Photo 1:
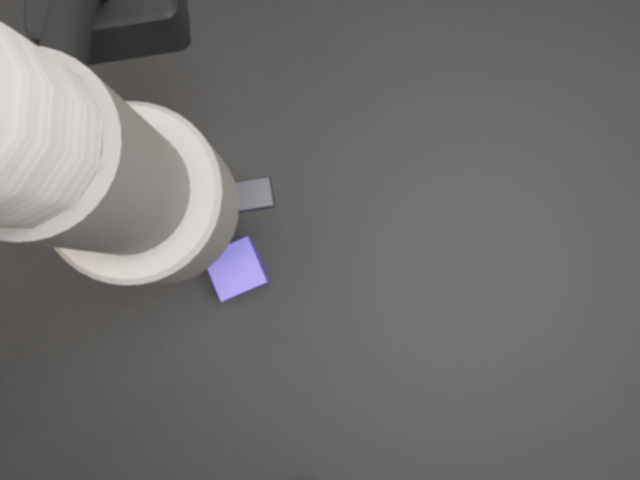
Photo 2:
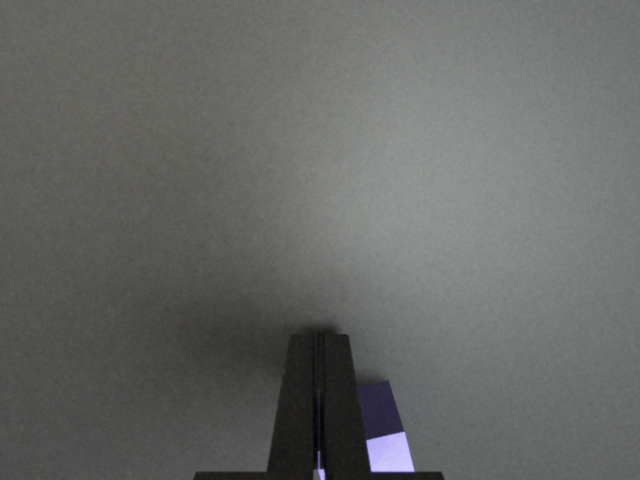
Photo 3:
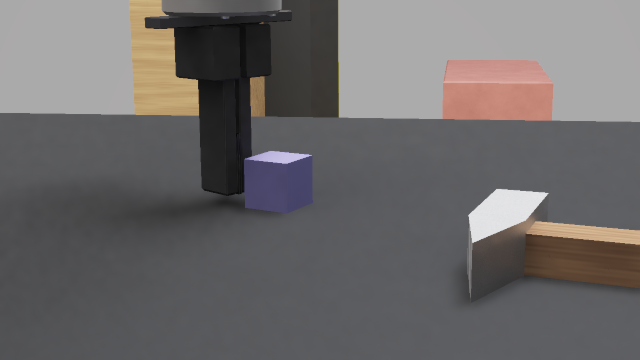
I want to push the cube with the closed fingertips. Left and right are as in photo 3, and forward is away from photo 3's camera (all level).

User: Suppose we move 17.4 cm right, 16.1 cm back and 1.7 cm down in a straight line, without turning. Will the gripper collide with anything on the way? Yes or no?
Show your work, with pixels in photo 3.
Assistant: Path of the gripper's tip: (227, 191) to (598, 311)
Height above the table: 0.7 cm to -1.1 cm
After 0.3 cm, a finger hits the cube at (255, 155).
Answer: Yes
